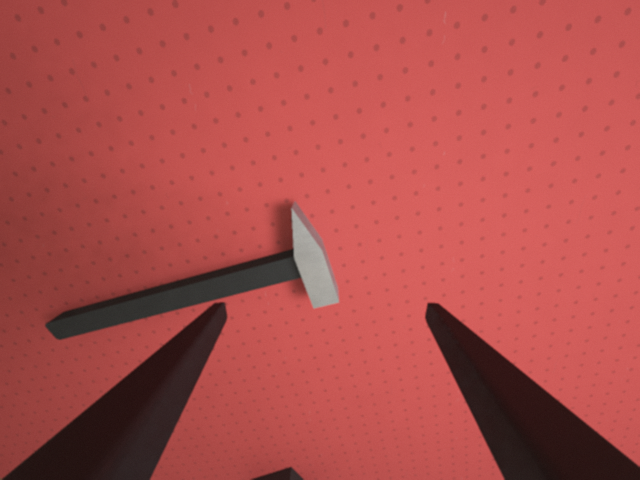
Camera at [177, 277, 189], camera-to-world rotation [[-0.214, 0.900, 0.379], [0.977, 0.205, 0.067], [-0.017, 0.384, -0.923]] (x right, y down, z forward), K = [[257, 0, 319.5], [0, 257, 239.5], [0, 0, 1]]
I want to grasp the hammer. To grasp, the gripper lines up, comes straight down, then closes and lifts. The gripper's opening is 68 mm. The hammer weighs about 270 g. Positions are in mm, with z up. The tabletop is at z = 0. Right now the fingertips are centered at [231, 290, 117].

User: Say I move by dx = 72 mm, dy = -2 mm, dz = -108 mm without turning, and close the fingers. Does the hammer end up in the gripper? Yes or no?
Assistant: Yes

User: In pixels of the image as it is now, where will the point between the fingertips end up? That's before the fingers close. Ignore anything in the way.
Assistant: [303, 296]

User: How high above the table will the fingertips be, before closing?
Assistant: 9 mm

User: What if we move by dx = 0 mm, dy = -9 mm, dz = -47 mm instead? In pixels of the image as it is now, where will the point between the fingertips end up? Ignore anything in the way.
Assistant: [308, 248]

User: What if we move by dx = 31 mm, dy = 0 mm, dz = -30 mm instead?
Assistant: [311, 321]
